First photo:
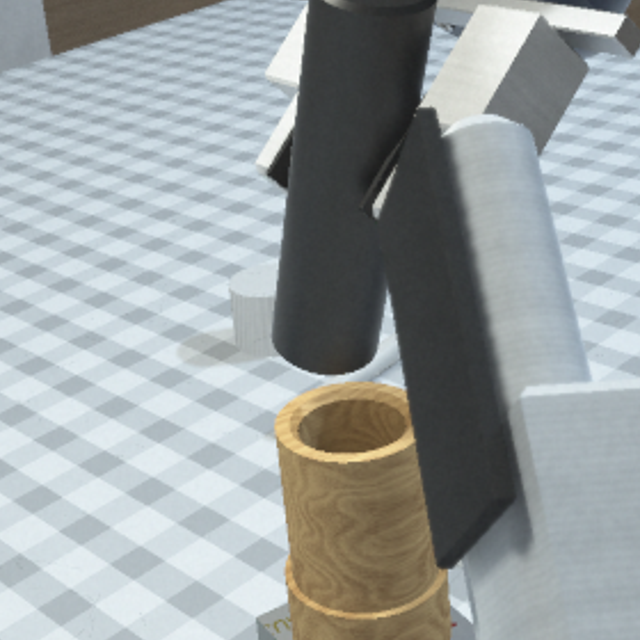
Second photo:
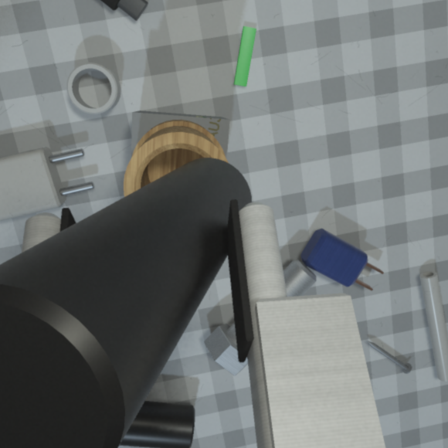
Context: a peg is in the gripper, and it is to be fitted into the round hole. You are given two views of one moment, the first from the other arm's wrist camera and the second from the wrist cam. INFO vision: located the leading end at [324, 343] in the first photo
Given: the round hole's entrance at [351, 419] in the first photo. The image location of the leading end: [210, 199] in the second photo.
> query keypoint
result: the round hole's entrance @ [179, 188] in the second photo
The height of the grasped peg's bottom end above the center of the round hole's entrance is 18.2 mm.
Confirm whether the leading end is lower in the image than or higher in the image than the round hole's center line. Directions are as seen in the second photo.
Lower
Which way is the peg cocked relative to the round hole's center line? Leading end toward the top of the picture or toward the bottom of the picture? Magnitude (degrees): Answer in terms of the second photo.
Up, 1°
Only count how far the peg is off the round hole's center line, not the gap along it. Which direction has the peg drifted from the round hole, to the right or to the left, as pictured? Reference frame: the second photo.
It has drifted to the right.
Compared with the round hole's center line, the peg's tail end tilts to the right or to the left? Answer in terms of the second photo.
Left
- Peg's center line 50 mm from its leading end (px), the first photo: [346, 182]
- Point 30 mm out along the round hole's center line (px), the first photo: [340, 315]
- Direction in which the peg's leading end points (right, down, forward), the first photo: [-0.06, 0.82, 0.56]
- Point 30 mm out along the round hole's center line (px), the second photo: [179, 206]
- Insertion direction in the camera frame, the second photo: [-0.11, -0.26, 0.96]
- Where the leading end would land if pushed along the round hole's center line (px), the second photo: [206, 189]
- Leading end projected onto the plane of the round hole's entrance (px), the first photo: [330, 404]
